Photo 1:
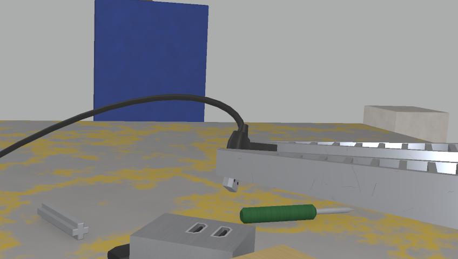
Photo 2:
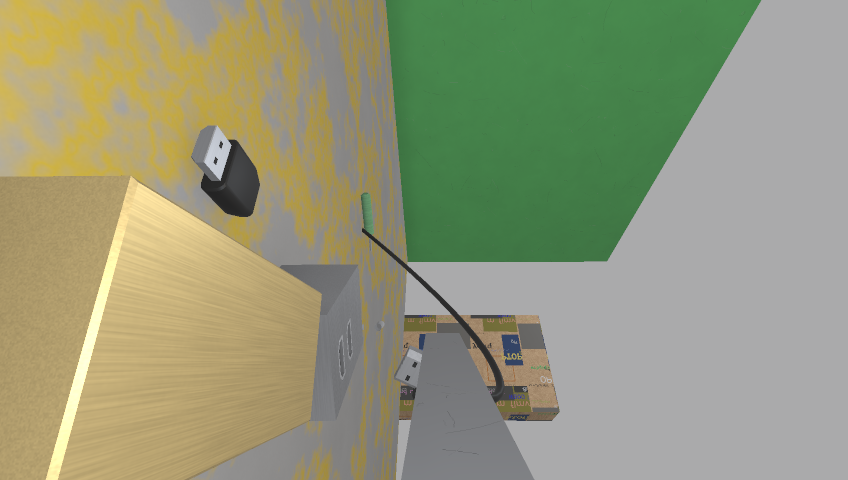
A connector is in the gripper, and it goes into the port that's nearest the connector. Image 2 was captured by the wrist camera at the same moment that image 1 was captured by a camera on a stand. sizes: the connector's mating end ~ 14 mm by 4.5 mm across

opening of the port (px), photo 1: [222, 231]
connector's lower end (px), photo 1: [230, 189]
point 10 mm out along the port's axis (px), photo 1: [223, 213]
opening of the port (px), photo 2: [341, 359]
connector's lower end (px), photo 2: [401, 363]
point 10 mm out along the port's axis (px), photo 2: [367, 359]
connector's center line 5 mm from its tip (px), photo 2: [413, 368]
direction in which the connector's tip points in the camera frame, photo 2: [-0.90, -0.43, -0.06]
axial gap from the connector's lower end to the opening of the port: 22.9 mm
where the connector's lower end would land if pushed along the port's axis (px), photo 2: [339, 363]
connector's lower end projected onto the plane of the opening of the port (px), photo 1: [228, 233]
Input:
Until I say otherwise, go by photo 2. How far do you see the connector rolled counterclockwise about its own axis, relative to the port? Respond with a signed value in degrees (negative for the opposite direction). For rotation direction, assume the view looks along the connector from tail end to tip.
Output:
-1
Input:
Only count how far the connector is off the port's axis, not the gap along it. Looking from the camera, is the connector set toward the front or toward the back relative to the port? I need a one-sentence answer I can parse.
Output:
It is set toward the front.
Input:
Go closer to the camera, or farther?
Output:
Farther.
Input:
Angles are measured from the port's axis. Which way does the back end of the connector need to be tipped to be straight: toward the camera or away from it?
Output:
The back end needs to be tipped toward the camera.
